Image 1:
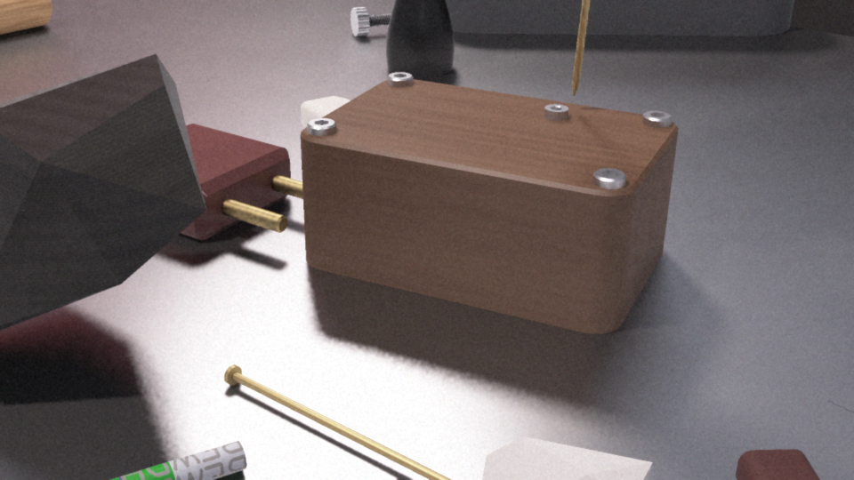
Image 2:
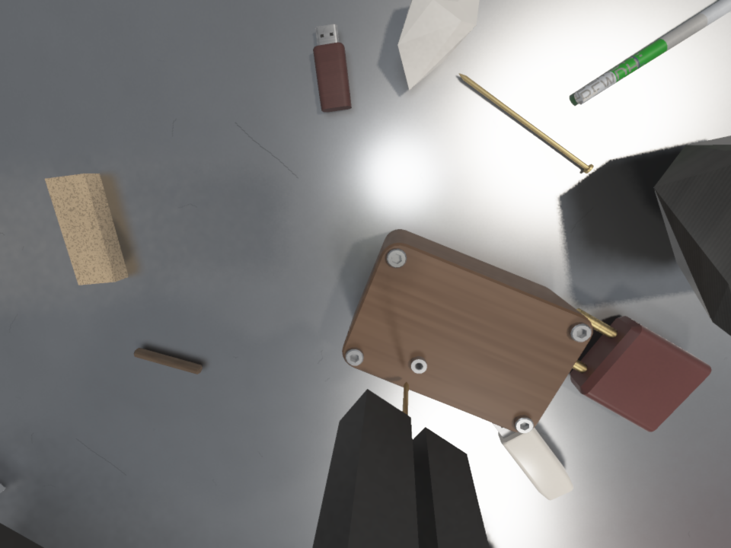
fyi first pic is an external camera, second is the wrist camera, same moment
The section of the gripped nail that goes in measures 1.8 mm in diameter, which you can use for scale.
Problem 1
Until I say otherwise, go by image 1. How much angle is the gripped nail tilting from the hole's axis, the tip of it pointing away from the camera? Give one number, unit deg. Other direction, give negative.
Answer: 7

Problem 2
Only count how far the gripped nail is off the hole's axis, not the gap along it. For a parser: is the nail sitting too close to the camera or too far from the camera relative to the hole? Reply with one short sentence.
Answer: It is too far from the camera.

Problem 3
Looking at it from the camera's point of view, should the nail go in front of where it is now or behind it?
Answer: front

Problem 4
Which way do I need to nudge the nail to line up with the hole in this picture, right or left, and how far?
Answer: Left, 4 mm

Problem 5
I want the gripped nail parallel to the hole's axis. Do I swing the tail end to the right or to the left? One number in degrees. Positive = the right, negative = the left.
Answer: -3

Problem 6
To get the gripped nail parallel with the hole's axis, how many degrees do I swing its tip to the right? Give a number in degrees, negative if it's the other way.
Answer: 3
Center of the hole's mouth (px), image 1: (556, 108)
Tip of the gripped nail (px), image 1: (574, 95)
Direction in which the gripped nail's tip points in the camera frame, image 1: [-0.04, 0.84, 0.55]
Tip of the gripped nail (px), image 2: (406, 382)
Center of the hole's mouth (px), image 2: (418, 366)
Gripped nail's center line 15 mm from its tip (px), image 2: (405, 402)
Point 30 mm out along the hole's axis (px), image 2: (423, 420)
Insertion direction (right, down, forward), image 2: [0.09, -0.25, 0.96]
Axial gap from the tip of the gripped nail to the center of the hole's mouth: 1 mm
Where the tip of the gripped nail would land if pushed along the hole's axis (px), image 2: (406, 380)
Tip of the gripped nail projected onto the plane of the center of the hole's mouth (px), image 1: (573, 100)

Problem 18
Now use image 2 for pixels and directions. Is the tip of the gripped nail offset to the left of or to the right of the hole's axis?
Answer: Left
